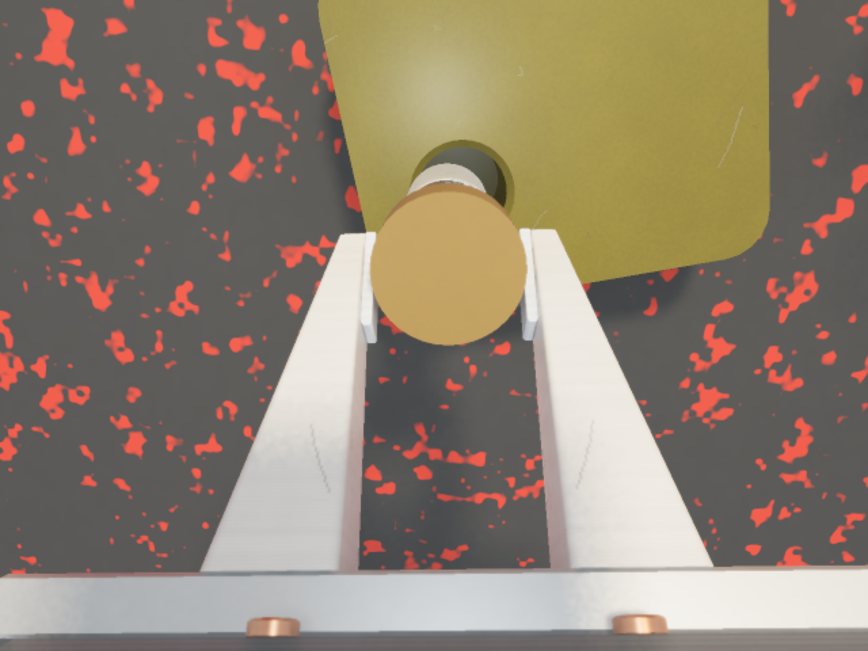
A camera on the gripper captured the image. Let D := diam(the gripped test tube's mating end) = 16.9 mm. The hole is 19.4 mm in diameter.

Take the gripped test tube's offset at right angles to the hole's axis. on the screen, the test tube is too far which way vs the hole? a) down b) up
a

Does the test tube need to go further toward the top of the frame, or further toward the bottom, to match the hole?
Further toward the top

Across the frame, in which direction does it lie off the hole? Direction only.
left

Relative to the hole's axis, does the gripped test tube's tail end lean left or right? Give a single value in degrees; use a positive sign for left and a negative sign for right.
0

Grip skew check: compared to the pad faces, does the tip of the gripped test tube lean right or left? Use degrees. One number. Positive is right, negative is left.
0
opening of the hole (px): (461, 194)
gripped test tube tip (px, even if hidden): (447, 204)
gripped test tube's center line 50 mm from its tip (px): (448, 261)
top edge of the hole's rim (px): (462, 147)
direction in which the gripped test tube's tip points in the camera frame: [0.02, -0.33, 0.94]
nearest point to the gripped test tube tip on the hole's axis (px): (462, 195)
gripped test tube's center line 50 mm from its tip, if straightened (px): (450, 262)
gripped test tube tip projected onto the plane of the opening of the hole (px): (446, 202)
